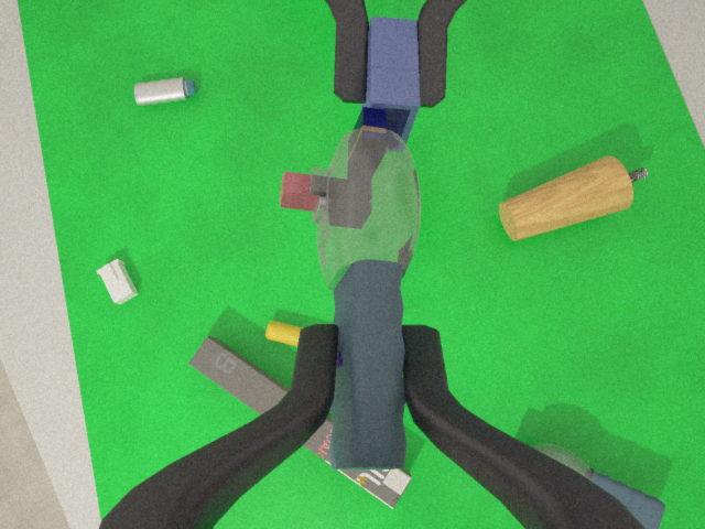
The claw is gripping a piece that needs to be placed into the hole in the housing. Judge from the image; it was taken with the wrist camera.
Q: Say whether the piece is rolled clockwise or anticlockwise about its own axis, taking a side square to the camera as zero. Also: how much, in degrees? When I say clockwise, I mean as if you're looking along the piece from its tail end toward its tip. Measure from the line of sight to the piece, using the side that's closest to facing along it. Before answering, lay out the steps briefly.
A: Across its tip, its midline runs from [355, 123] to [376, 126]
Square to the camera, that would run from [355, 125] to [376, 125]
So it's rolled about 15° clockwise
Final answer: 15° clockwise
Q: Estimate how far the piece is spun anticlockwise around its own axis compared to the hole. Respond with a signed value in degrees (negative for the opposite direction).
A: -7
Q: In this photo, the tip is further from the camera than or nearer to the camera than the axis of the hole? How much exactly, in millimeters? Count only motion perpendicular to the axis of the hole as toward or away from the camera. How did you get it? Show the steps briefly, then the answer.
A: Tip at [366, 125], hole at [388, 129]
Gap along the axis ≈ 0.1 mm
Pushed straight in, it lands at [366, 124]
Its miss has a component of 5.1 px nearer to the camera
Scale that way ≈ 2.54 px/mm
Offset = 5.1 / 2.54 = 2.0 mm
Final answer: 2.0 mm nearer
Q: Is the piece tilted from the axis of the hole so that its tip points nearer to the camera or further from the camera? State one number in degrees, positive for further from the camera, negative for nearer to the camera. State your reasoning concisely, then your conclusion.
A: If it were straight, the piece would be seen about 56° from end-on
It's seen about 56° from end-on
Its tail end leans 56 - 56 = 0°
Final answer: 0
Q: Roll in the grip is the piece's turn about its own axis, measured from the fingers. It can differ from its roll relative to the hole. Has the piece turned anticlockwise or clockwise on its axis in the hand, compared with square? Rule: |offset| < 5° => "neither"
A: Clockwise
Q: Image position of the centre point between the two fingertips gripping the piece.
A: [369, 329]
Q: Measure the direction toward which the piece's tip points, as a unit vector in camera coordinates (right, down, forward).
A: [0.02, -0.93, 0.37]
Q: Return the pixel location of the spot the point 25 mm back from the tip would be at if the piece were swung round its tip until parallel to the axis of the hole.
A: [365, 226]
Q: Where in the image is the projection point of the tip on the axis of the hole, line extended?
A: [388, 129]
